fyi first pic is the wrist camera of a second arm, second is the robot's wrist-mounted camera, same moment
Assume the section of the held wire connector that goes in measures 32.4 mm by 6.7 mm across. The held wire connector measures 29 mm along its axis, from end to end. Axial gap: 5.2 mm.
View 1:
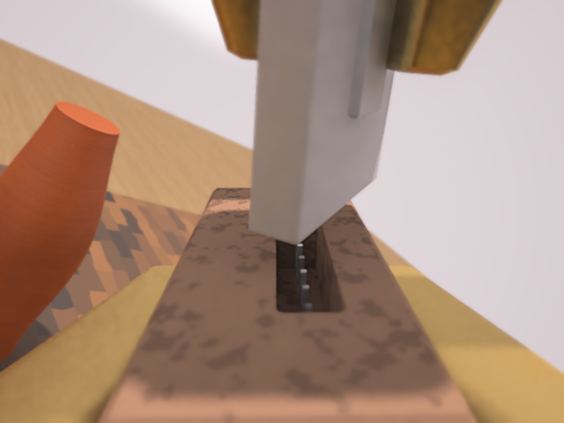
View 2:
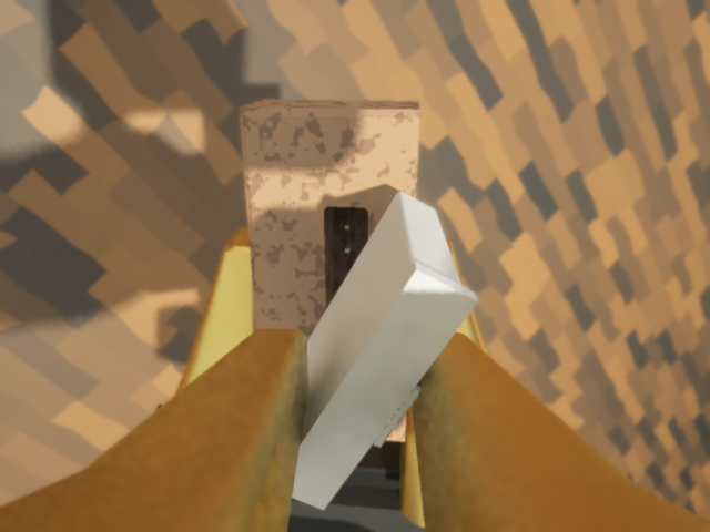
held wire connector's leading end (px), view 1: [324, 200]
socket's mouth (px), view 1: [301, 247]
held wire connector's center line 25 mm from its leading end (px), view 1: [347, 13]
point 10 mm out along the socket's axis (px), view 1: [302, 177]
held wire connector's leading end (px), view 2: [365, 284]
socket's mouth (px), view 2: [346, 299]
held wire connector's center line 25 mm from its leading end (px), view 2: [364, 381]
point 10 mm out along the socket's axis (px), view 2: [339, 326]
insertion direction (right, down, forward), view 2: [0.10, -0.38, 0.92]
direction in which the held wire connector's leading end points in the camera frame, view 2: [0.02, -0.43, 0.90]
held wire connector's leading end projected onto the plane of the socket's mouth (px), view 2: [367, 271]
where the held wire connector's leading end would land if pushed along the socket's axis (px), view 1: [323, 232]
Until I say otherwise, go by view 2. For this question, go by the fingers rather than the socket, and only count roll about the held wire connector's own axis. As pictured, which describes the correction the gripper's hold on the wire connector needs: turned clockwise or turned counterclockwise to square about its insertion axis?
It needs to be turned counterclockwise.
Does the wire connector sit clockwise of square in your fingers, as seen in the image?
Yes
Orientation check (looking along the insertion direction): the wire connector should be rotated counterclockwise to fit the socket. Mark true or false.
True
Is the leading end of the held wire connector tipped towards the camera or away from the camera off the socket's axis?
towards
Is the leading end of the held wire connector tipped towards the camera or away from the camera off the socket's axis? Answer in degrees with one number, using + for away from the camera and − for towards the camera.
-2
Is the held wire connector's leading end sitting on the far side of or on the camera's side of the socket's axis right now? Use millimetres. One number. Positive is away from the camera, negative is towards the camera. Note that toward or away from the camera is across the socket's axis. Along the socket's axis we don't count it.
-6
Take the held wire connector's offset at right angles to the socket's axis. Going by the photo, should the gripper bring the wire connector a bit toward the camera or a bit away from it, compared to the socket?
A bit away from the camera, 6 mm.
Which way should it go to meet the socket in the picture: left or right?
Left
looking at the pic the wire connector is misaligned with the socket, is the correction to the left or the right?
to the left
